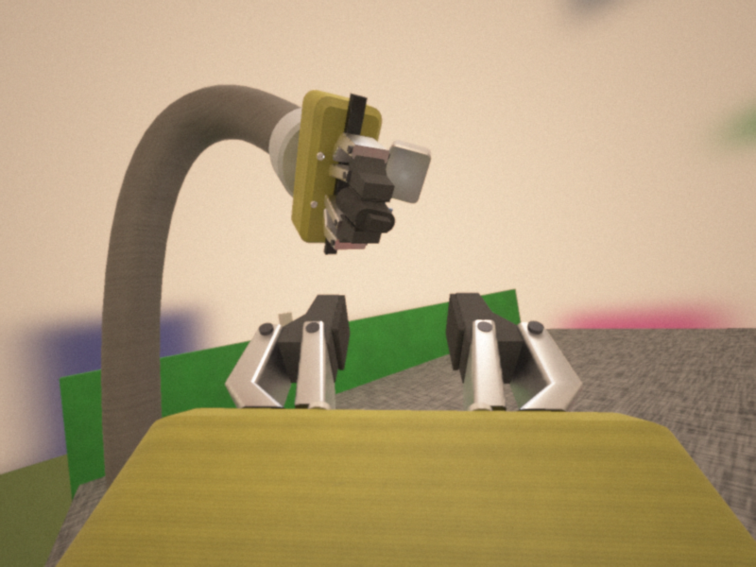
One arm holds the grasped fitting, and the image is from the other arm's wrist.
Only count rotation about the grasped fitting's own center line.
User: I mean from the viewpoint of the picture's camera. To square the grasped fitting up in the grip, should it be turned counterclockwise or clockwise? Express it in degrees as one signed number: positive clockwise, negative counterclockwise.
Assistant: -5.5
